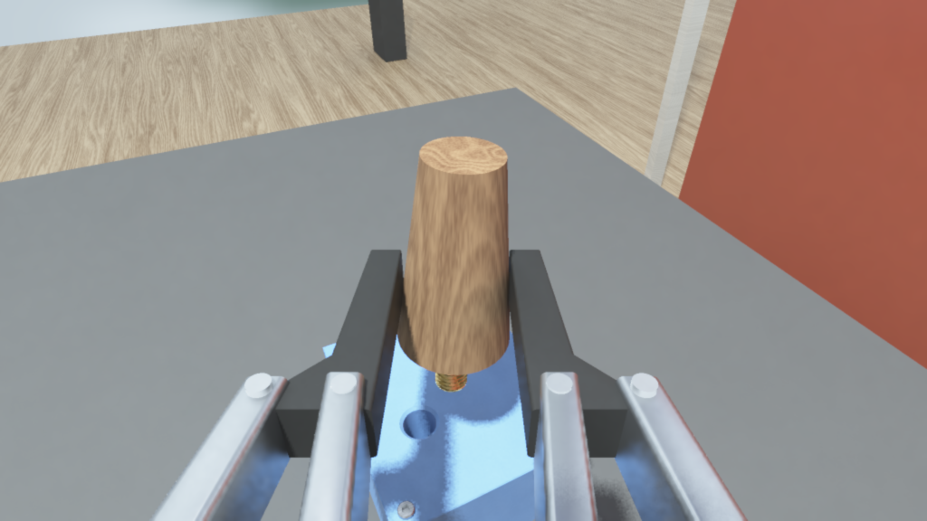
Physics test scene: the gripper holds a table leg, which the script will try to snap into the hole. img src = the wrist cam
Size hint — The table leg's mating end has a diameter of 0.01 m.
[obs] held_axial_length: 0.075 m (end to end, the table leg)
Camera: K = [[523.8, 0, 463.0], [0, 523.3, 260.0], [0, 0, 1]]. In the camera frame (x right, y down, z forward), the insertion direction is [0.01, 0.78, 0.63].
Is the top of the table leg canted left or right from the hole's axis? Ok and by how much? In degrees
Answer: 4° right
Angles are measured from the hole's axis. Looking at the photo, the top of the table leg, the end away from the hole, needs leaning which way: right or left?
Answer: left
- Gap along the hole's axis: 24.5 mm
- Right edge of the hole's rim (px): (436, 420)
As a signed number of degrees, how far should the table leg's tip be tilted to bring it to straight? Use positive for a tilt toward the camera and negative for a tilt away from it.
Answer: -2°
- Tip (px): (451, 380)
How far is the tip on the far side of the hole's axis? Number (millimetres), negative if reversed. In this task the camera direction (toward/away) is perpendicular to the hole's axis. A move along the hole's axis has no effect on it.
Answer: -3.0
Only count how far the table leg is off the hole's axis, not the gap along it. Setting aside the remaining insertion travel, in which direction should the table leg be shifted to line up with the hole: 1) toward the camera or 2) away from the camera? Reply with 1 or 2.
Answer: 2
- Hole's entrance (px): (419, 422)
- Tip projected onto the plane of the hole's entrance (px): (452, 426)
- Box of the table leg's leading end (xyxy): [435, 368, 466, 392]
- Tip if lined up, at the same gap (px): (414, 375)
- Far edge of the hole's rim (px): (418, 407)
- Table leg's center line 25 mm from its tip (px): (454, 319)
